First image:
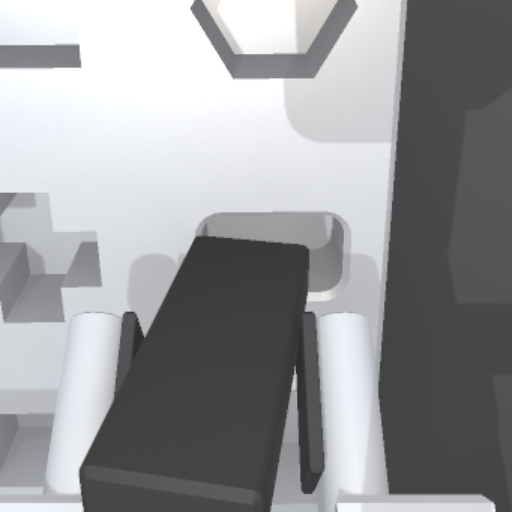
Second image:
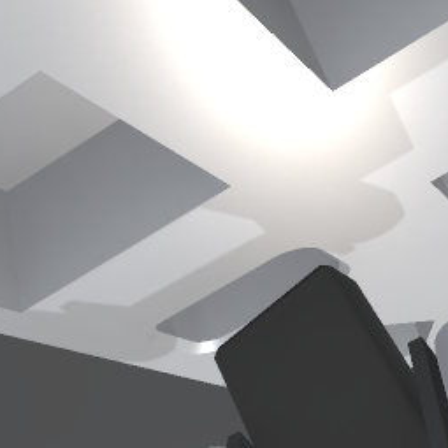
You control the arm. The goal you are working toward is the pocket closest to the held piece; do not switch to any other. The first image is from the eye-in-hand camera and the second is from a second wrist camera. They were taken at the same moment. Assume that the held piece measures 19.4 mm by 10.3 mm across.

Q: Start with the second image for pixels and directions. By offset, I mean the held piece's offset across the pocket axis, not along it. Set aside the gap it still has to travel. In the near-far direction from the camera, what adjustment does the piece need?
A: Move it farther from the camera.
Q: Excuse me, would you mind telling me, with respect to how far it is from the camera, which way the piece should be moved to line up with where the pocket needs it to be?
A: Farther from the camera
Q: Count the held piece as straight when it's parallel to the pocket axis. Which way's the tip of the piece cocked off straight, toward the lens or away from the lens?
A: Away
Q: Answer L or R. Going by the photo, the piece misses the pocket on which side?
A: R
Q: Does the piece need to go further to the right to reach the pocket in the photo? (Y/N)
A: N
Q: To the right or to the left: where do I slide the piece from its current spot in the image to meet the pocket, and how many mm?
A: To the left, 4 mm
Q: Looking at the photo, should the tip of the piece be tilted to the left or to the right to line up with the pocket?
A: To the right.
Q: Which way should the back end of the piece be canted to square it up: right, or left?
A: It should be canted left.
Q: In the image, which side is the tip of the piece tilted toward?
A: Left
